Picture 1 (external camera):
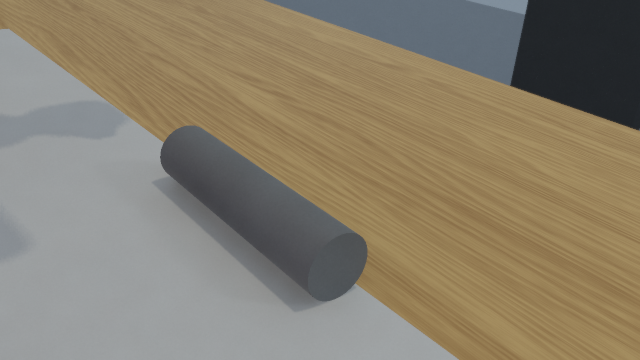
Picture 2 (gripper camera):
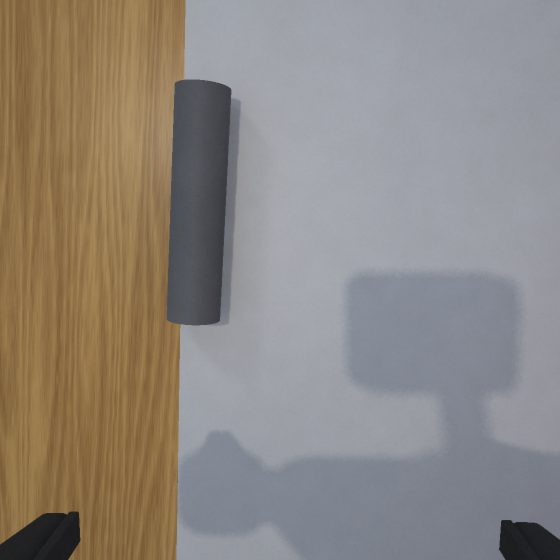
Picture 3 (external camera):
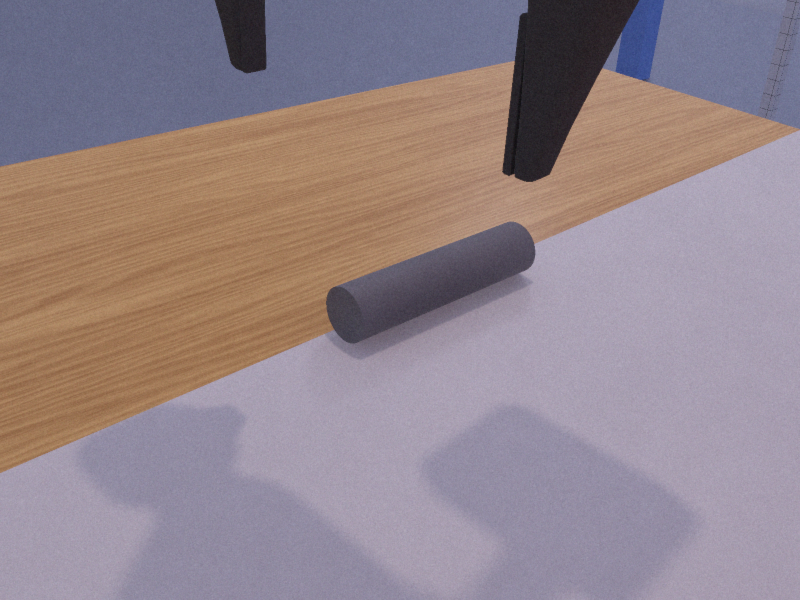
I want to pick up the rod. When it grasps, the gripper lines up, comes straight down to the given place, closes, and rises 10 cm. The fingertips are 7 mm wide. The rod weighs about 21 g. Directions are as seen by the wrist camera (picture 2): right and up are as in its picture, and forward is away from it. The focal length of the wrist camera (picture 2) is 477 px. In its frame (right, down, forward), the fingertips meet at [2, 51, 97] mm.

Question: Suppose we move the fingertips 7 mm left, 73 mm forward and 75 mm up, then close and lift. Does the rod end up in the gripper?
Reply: Yes.
